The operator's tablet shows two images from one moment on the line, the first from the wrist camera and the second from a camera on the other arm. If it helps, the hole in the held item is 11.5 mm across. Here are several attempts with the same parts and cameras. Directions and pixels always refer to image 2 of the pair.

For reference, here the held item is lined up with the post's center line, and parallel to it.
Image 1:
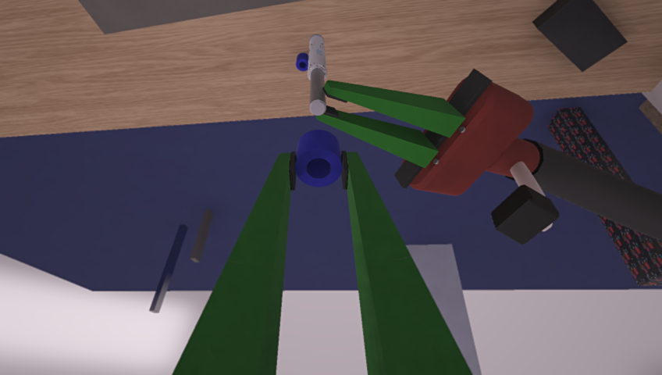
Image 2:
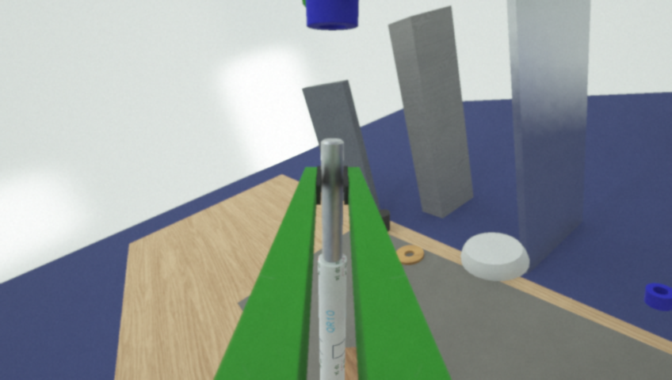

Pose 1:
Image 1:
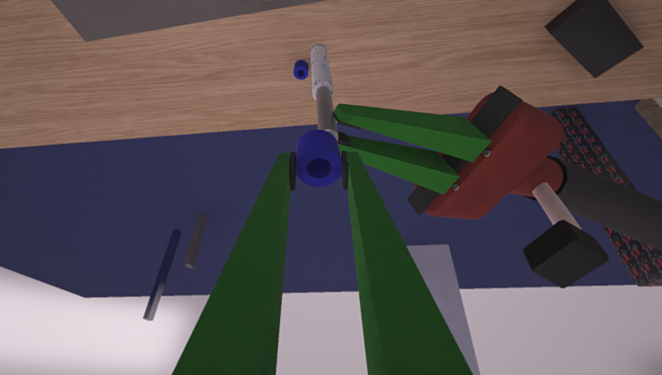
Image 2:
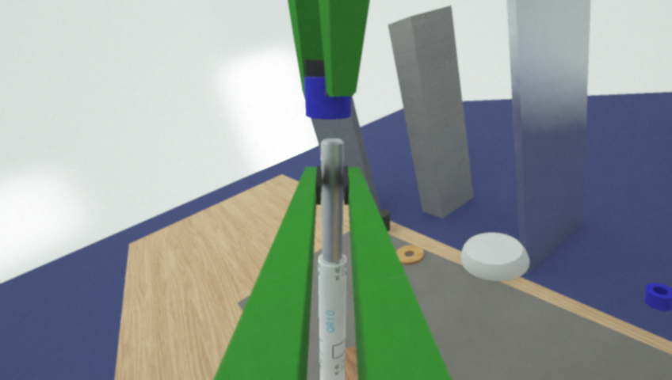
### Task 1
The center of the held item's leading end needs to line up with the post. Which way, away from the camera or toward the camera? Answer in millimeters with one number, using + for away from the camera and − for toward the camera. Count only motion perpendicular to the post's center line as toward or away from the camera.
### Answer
-6.1
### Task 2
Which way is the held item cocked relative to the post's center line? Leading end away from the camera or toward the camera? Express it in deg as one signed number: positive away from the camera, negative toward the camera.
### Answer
1
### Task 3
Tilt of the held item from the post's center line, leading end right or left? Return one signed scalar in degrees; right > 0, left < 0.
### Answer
0
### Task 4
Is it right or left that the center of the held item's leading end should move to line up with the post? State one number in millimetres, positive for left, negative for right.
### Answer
-2.1
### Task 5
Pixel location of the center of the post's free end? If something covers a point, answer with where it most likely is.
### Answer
[332, 140]
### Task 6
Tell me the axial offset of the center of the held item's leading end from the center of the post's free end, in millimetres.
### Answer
10.4 mm

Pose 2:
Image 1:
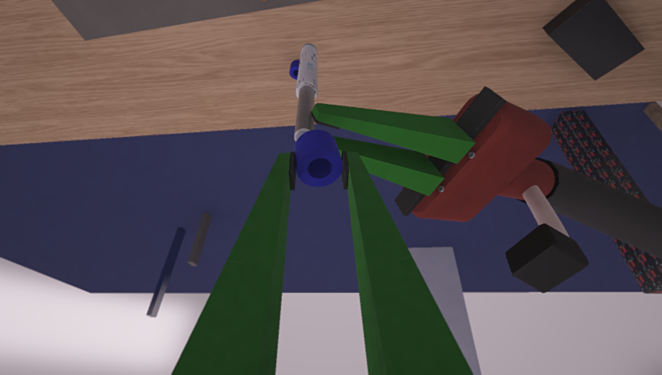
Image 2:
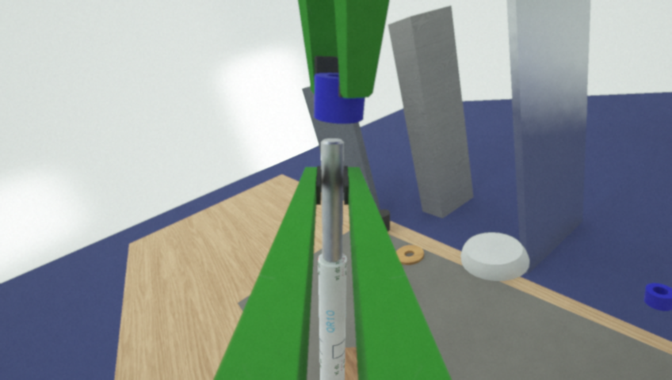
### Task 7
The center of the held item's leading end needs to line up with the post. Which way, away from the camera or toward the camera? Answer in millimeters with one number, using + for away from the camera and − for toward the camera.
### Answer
5.4
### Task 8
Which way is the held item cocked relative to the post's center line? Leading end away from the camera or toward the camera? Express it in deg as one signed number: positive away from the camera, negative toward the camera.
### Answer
6
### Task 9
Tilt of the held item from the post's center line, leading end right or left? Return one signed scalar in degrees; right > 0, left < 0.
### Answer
-3
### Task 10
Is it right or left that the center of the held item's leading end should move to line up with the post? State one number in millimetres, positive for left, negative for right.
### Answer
2.8
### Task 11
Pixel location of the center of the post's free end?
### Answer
[332, 140]
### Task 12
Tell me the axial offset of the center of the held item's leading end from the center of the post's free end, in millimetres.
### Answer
10.9 mm

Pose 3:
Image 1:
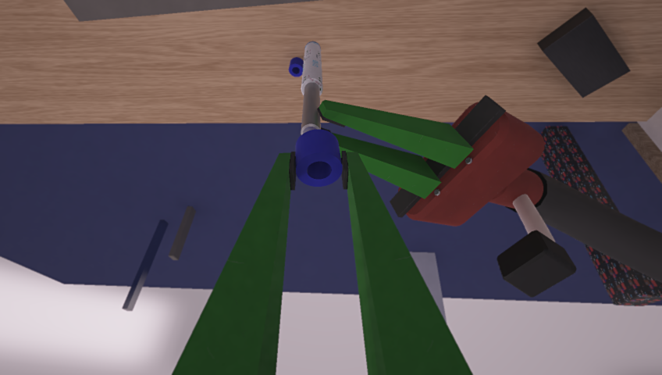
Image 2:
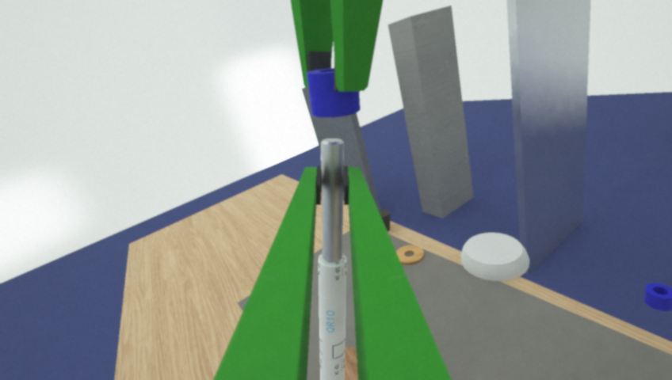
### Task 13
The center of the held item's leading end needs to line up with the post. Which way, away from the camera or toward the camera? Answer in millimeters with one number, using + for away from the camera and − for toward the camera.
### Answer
2.9
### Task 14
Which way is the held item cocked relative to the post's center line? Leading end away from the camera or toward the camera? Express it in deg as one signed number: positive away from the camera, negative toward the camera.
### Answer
6
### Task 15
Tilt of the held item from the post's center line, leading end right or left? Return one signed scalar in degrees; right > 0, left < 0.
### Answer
5
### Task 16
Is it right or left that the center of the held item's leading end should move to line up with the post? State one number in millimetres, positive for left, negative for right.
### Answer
1.6
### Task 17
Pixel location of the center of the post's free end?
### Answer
[332, 140]
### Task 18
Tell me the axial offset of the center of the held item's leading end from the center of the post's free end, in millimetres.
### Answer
13.3 mm

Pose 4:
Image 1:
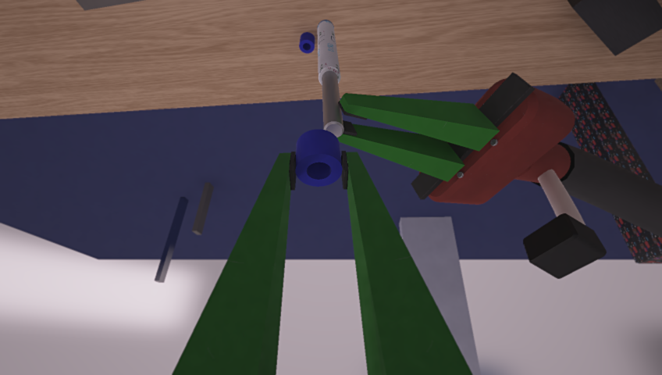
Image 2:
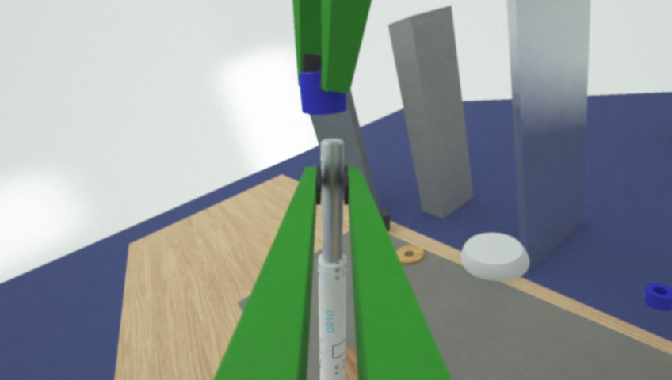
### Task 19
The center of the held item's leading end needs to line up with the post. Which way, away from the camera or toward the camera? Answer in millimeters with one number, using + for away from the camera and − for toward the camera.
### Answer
-7.7
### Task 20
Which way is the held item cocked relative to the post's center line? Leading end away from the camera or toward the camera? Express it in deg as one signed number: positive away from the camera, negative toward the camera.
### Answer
3
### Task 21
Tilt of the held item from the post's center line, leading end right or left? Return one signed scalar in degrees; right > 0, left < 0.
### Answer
3
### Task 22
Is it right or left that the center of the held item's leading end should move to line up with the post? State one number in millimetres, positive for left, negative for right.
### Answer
-3.8
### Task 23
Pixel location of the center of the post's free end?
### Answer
[332, 140]
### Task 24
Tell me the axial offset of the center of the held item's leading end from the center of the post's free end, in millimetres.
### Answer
12.6 mm
